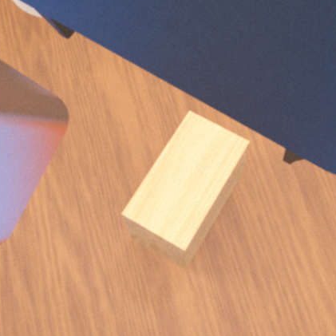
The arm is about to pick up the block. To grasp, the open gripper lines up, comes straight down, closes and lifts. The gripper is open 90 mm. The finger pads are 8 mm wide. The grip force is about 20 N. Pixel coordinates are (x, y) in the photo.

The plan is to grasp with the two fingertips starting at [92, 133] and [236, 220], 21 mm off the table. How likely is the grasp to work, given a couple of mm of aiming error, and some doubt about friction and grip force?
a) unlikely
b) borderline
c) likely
c
